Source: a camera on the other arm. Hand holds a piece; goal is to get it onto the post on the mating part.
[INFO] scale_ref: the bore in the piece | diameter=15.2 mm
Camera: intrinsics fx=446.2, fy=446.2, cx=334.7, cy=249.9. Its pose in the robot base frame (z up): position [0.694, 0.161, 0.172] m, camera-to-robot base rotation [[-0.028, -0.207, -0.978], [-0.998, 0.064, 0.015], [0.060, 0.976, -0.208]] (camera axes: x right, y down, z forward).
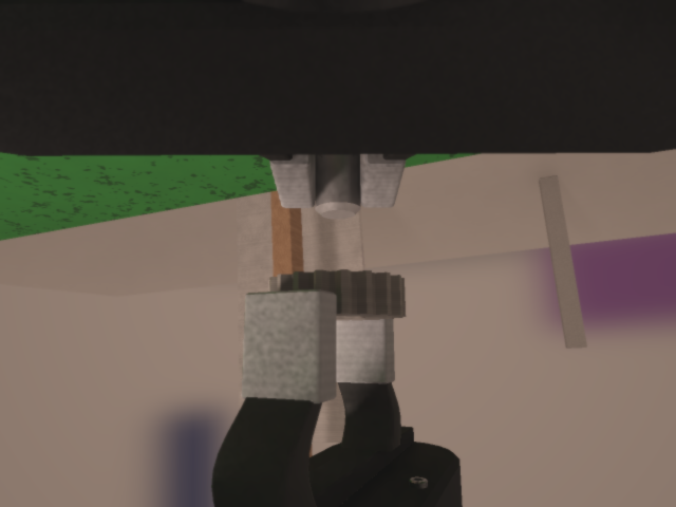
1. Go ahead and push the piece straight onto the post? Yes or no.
Yes. It's lined up and straight, so slide it straight on.
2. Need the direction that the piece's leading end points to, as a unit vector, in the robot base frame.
[0.01, -0.05, -1.00]
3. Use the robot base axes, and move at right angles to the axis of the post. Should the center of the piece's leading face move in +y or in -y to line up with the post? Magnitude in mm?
-y, 0.5 mm
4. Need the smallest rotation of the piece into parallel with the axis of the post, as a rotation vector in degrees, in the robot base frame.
[0, 0, 0]
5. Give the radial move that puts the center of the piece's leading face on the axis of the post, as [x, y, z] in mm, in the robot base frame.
[0.0, -0.5, 0.0]
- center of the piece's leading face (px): [336, 280]
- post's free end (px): [338, 214]
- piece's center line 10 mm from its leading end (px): [336, 317]
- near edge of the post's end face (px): [338, 210]
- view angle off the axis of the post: 74°
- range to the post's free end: 12.5 cm
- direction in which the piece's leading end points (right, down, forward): [-0.01, -0.98, 0.20]
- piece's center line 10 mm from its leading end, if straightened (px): [336, 317]
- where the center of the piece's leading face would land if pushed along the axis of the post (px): [336, 214]
